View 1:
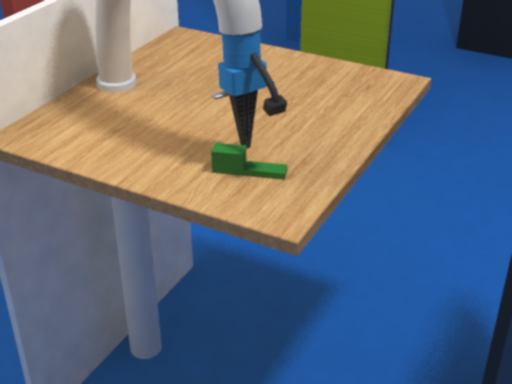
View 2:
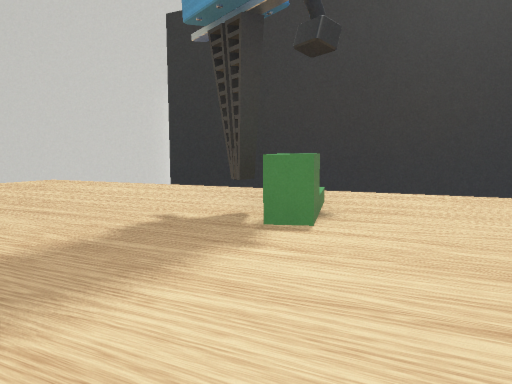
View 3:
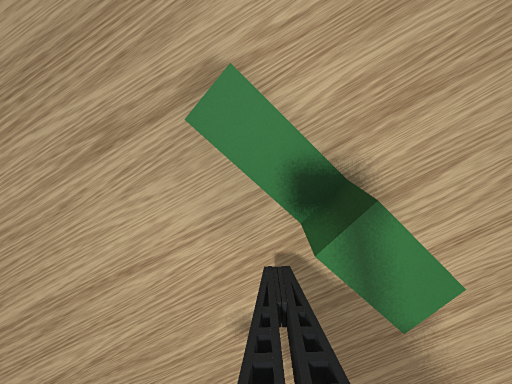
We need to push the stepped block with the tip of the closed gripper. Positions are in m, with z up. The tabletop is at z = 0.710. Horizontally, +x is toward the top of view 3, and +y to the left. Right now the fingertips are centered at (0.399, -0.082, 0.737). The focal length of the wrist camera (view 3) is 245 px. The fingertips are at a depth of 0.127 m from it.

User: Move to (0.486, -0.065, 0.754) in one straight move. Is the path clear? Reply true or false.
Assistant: true

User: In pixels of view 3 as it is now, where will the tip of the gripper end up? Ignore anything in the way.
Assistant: (237, 94)

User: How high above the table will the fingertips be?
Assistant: 0.044 m

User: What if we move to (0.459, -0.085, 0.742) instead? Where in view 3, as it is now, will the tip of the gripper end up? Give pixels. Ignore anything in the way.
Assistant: (287, 163)
